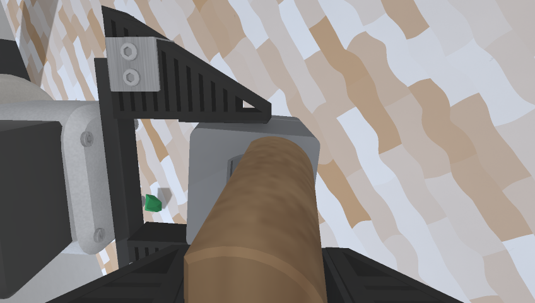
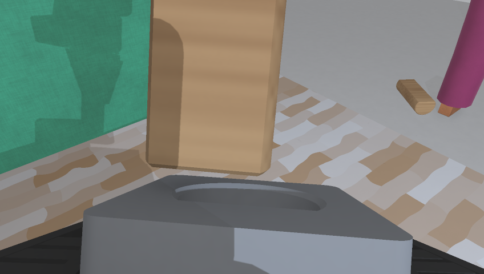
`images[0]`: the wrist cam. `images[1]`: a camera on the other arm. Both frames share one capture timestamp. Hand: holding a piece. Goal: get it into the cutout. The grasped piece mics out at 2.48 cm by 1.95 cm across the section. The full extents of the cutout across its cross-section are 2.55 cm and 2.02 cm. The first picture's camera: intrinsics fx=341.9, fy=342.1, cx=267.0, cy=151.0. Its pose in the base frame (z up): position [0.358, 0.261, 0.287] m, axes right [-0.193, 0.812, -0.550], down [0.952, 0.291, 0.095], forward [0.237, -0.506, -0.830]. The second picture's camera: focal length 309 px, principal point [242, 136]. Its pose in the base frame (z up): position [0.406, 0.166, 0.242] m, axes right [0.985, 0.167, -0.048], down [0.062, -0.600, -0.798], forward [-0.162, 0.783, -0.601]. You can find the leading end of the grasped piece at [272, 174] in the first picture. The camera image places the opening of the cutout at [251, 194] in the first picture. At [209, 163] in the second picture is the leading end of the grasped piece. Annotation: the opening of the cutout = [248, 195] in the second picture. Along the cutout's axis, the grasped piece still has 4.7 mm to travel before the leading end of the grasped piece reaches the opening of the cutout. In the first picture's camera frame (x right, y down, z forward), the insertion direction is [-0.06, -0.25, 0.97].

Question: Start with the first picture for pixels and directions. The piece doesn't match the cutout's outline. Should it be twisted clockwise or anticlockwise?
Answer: clockwise

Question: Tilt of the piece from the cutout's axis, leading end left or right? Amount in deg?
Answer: 8.6 degrees right

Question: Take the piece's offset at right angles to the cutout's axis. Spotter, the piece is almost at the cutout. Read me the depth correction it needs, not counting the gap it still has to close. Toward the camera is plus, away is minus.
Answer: -7 mm

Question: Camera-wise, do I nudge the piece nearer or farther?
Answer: farther
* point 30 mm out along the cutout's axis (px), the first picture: [252, 240]
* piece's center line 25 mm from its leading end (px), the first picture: [264, 209]
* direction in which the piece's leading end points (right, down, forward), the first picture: [0.09, -0.26, 0.96]
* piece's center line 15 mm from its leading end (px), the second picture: [214, 89]
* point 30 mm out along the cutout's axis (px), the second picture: [259, 31]
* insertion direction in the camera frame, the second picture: [-0.06, 1.00, 0.00]
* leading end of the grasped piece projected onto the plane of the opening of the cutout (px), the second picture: [207, 186]
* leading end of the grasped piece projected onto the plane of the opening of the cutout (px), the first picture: [271, 170]
